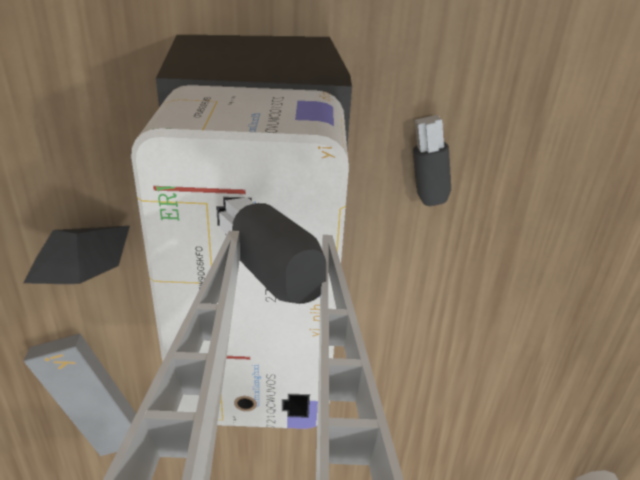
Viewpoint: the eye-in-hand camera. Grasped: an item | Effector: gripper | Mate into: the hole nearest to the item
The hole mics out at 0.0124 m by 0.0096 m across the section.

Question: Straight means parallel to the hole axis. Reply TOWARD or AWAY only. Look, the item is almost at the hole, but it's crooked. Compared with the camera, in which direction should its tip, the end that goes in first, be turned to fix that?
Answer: TOWARD
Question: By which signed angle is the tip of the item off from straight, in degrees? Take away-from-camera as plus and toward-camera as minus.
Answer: +20°
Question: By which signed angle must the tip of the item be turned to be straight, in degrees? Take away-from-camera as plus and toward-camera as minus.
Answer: -20°
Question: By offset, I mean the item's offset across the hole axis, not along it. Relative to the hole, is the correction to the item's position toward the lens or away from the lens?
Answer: Away from the lens
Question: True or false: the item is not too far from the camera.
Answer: True
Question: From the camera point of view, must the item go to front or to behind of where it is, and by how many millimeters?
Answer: To behind, 1 mm
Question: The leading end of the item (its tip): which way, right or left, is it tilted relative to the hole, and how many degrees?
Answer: Left, 24°
